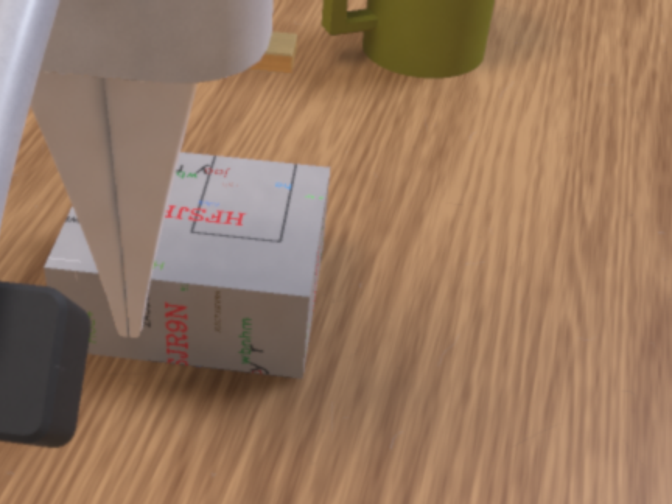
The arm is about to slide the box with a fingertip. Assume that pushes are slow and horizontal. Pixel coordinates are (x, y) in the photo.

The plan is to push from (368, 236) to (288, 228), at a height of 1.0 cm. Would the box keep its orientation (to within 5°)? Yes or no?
No
